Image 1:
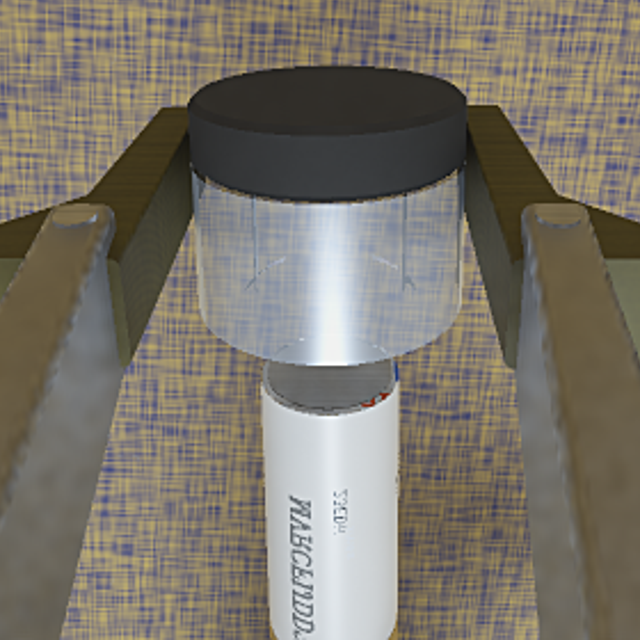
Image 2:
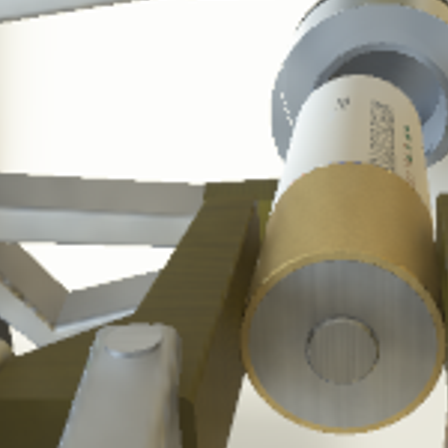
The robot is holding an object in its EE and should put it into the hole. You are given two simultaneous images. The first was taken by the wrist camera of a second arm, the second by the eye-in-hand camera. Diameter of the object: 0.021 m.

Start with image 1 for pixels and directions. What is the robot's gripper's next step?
Move the object 4.0 mm away from the viewer. Then guide it straight in.
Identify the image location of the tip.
[329, 369]
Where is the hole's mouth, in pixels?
[330, 291]
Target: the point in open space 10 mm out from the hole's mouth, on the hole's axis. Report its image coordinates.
[331, 350]
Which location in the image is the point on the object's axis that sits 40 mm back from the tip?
[333, 588]
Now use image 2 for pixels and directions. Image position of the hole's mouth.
[382, 116]
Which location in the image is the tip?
[358, 135]
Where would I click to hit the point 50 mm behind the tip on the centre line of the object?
[348, 262]
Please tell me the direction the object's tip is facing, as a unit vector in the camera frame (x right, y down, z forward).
[0.02, -0.31, 0.95]
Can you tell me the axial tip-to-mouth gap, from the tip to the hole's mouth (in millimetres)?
10.8 mm
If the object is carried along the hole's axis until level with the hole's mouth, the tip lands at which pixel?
[359, 117]
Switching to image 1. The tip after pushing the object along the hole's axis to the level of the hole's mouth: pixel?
[328, 304]
